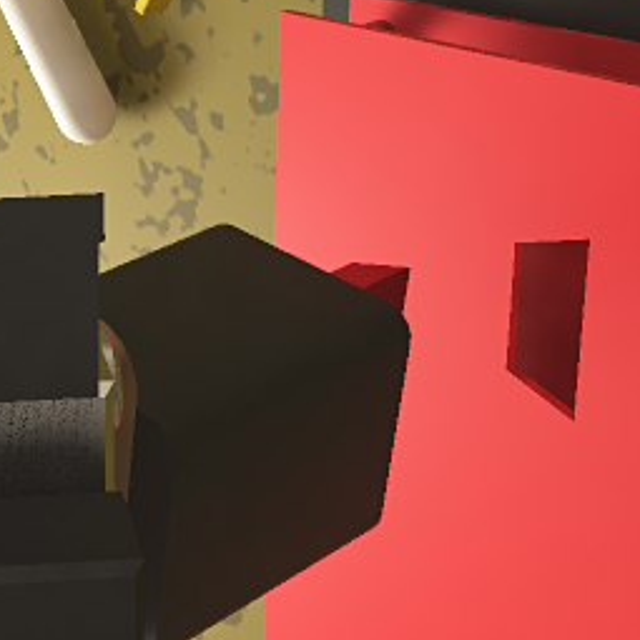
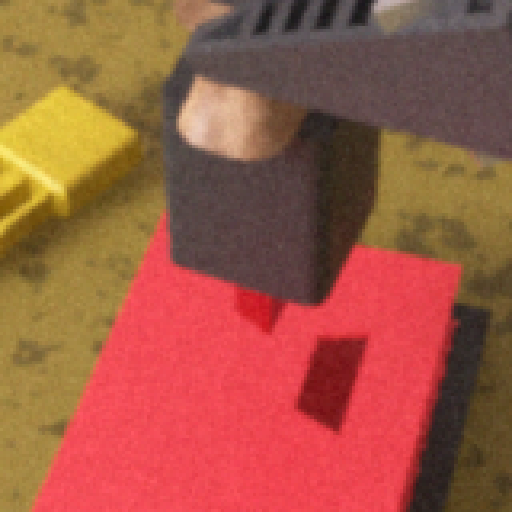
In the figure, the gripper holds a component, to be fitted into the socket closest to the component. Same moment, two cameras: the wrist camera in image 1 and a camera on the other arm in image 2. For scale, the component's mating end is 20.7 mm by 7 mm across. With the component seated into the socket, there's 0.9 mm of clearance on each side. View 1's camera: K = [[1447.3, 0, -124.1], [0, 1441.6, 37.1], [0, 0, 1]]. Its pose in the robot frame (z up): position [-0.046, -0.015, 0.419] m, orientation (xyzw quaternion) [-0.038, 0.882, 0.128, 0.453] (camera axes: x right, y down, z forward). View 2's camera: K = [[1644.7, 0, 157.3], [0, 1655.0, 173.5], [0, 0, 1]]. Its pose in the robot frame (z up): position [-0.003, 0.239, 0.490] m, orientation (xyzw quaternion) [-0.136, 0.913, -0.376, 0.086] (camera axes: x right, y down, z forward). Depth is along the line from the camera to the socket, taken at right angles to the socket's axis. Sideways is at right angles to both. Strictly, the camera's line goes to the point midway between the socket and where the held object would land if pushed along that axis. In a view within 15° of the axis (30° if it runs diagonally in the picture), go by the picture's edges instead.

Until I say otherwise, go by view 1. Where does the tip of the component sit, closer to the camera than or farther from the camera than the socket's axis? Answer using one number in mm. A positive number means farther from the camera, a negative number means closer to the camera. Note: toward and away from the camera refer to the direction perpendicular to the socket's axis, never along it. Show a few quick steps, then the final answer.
View 1: tip at (373, 330), socket at (545, 319)
View 2: tip at (273, 288), socket at (330, 376)
Let g be the gap along the axis, d the offset away from view 1's camera, and s the offset downward in view 1
s ≈ -7.6 mm
In view 1 it looks 16.7 mm out along the axis: 0.6 g + 0.8 d + 0.03 s = 16.7
In view 2 it looks 14.0 mm out along the axis: 0.62 g - 0.39 d - 0.68 s = 14.0
Solving: g = 18.7 mm, d = 7.1 mm
Answer: 7.1
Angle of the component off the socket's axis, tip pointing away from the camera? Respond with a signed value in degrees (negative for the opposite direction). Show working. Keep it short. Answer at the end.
If it were straight, the component would be seen about 42° from end-on
It's seen about 42° from end-on
Its rear end leans 42 - 42 = 0°
Answer: 0
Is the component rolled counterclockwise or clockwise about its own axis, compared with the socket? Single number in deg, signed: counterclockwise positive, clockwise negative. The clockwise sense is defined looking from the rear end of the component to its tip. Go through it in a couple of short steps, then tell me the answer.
Across its tip, its midline runs from (349, 318) to (398, 343)
Matched to the socket, that would run from (349, 321) to (398, 340)
So it's rolled about 6° clockwise
Answer: -6
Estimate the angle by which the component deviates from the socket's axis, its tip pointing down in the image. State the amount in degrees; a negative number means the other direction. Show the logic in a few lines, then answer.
Tip at (373, 330)
30 mm back along its center line: (199, 418)
If it were straight, that would be at (197, 417)
The difference has a component of 2.2 px down in the image
At about 10.01 px/mm, that's 2.2 / 10.01 = 0.2 mm
Its rear end leans asin(0.2 / 30) = 0° that way
Answer: 0
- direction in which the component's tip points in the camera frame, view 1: [0.80, -0.19, 0.57]
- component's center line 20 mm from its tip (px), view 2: (274, 203)
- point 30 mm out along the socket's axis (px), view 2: (334, 258)
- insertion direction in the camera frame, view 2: [0.06, 0.71, 0.70]
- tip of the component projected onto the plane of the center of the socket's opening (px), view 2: (274, 359)
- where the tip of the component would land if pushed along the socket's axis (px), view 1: (466, 284)
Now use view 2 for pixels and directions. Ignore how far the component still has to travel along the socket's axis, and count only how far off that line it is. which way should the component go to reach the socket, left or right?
right
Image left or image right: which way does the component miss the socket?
Image left
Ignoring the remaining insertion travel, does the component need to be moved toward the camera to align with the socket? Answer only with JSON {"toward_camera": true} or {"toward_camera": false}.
{"toward_camera": true}
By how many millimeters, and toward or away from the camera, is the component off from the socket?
3.4 mm away from the camera.
